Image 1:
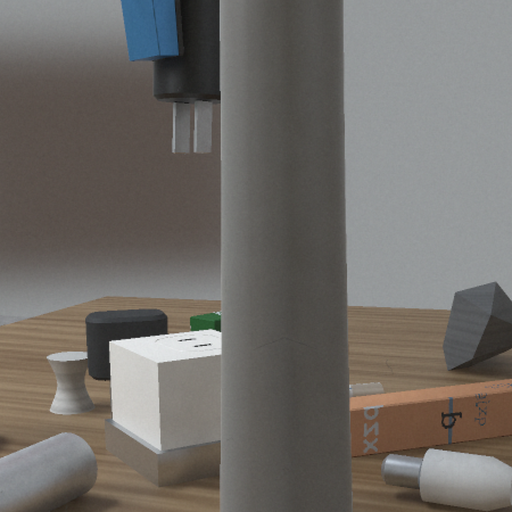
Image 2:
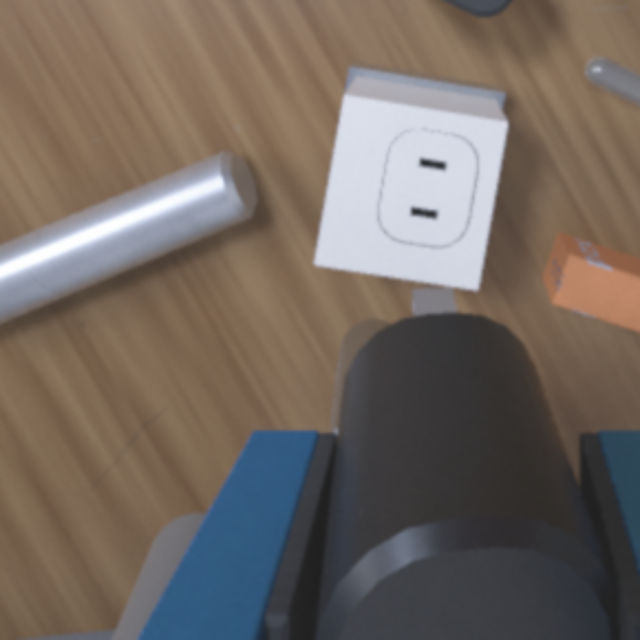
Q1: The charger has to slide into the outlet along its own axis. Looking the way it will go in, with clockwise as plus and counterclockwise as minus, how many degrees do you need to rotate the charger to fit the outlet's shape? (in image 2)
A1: +10.1°
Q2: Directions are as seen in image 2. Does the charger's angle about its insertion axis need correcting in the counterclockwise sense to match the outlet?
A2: No.
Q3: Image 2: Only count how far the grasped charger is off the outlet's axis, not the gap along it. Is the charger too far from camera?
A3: Yes
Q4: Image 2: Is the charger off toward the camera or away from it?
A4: away
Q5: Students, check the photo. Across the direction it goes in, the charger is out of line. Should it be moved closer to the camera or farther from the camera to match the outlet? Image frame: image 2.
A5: Closer
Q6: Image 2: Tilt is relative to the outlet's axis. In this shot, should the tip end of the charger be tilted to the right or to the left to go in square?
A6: It should be tilted to the right.
